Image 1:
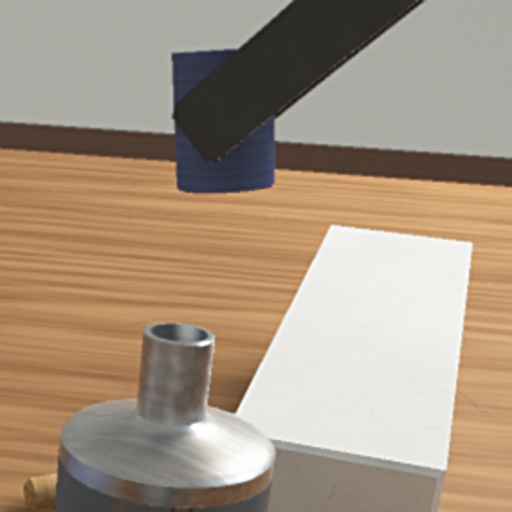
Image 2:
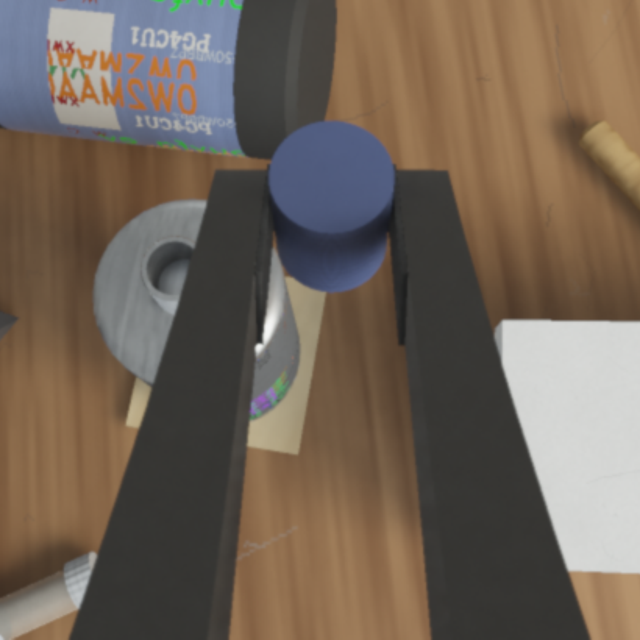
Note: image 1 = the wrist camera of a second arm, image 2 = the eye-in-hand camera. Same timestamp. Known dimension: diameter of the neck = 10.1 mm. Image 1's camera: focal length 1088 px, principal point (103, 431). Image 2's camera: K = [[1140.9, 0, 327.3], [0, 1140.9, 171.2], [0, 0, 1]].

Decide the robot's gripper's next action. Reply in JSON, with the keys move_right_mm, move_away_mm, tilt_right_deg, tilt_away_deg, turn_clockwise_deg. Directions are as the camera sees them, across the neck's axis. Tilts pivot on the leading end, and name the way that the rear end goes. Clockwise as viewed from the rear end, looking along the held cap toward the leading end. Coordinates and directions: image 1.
{"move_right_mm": -4.4, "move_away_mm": -23.6, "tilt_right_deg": 8, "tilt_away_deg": -2, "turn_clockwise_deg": 0}
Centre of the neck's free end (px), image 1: (179, 332)
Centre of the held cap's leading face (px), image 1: (225, 187)
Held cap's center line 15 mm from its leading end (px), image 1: (223, 85)
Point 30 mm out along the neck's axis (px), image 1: (203, 112)
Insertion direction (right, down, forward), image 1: [-0.08, 0.92, 0.39]
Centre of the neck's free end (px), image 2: (173, 268)
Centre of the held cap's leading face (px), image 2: (331, 241)
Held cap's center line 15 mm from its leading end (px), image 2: (331, 193)
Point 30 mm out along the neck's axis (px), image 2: (138, 213)
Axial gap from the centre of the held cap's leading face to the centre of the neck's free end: 16.7 mm
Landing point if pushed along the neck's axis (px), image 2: (333, 269)
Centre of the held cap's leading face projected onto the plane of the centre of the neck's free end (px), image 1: (213, 292)
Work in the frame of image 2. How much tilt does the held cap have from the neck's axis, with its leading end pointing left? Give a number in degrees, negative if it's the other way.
+1
